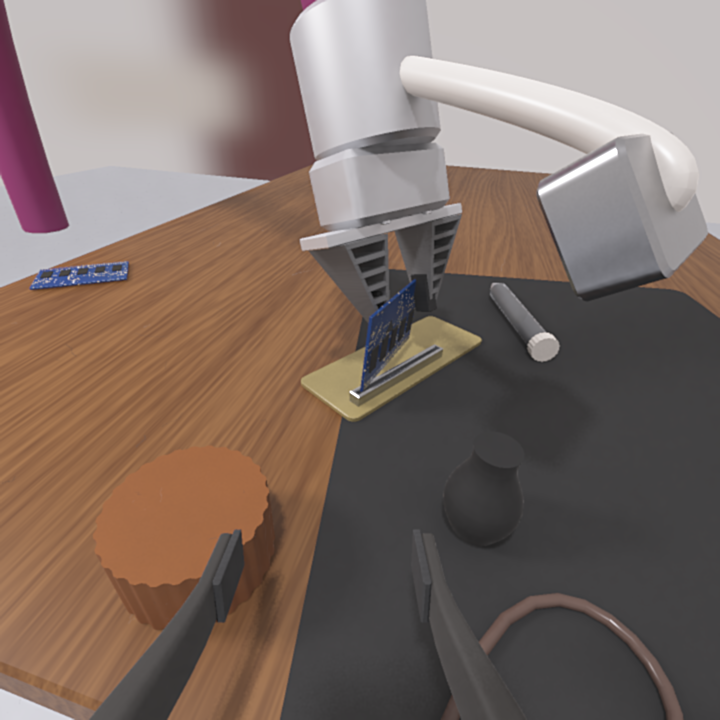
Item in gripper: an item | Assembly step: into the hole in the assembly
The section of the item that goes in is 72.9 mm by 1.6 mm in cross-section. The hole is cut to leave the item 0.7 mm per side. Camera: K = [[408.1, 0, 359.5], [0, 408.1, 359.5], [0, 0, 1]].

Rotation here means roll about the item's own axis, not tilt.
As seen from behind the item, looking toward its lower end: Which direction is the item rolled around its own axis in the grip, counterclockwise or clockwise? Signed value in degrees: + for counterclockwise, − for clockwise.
+19
